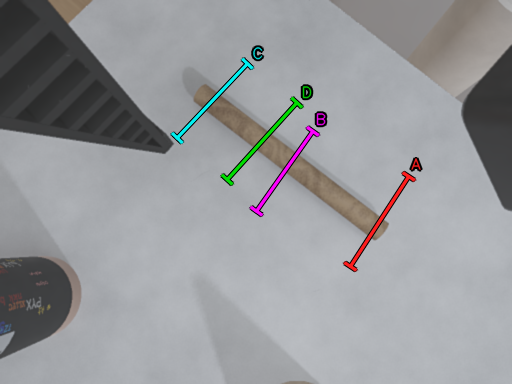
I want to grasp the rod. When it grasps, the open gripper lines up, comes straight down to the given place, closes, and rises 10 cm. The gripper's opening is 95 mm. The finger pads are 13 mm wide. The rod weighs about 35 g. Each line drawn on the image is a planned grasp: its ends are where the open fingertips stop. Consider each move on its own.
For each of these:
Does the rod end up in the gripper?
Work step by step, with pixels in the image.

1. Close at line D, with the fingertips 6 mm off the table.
Open fingertips: [227, 179] and [296, 102]
Way in: clear.
The fingers overlap it by 13 mm from their tips.
Width at the pads: 19 mm
Once gripped, the pads press on it head-on.
Weight: about 35 g
Center of mass: [288, 160], 29 mm horizontally from the middle of where it's gripped
The pads can hold that.
Answer: Yes

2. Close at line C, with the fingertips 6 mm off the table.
Open fingertips: [177, 137] and [247, 63]
Way in: clear.
The fingers overlap it by 13 mm from their tips.
Width at the pads: 19 mm
Once gripped, the pads press on it head-on.
Weight: about 35 g
Center of mass: [288, 160], 89 mm horizontally from the middle of where it's gripped
The pads can hold that.
Answer: Yes
